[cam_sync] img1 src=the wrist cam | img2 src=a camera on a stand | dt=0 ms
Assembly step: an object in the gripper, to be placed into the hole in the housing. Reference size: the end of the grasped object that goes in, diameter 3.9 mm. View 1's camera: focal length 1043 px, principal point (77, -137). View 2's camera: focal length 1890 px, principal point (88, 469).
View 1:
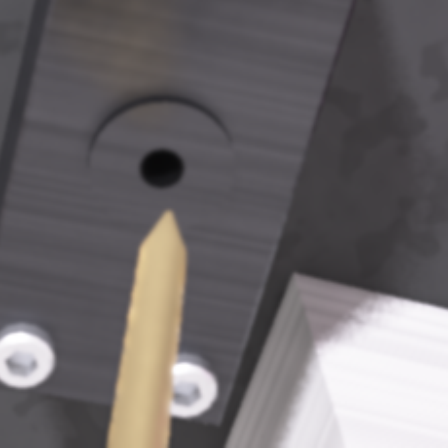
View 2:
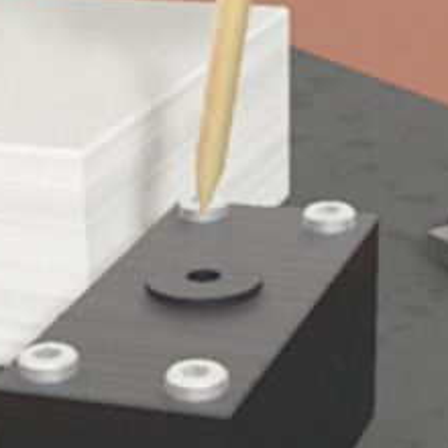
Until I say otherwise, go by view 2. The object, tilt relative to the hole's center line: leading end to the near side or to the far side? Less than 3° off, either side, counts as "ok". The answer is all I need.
ok
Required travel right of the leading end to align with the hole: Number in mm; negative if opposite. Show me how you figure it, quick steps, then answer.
Leading end at (201, 213), hole at (203, 275)
Gap along the axis ≈ 8.3 mm
Pushed straight in, it lands at (203, 277)
Its miss has a component of 0.5 px left
Scale that way ≈ 8.11 px/mm
Offset = 0.5 / 8.11 = 0.1 mm
Answer: 0.1
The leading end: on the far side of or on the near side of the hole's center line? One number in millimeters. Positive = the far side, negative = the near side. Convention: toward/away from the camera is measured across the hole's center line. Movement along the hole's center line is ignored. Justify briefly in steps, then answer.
View 2: leading end at (201, 213), hole at (203, 275)
View 1: leading end at (169, 213), hole at (161, 168)
Let g be the gap along the axis, d the offset away from view 2's camera, and s the offset to the right in view 2
s ≈ -0.1 mm
In view 2 it looks 7.5 mm out along the axis: 0.93 g + 0.36 d = 7.5
In view 1 it looks 4.0 mm out along the axis: 0.54 g + 0.84 d - 0.02 s = 4.0
Solving: g = 8.3 mm, d = -0.6 mm
Answer: -0.6
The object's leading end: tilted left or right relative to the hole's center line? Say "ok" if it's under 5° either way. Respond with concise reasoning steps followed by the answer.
Leading end at (201, 213)
20 mm back along its center line: (226, 52)
If it were straight, that would be at (198, 50)
The difference has a component of 28.2 px right
At about 8.6 px/mm, that's 28.2 / 8.6 = 3.3 mm
Its tail end leans asin(3.3 / 20) = 9° that way, so its leading end points left
Answer: Left
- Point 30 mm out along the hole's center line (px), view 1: (194, 402)
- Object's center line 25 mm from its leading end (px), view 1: (139, 430)
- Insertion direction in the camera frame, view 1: [0.00, -0.28, 0.96]
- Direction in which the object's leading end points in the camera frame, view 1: [0.16, -0.28, 0.95]
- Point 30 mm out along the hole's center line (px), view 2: (198, 34)
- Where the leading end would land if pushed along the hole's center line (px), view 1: (162, 163)
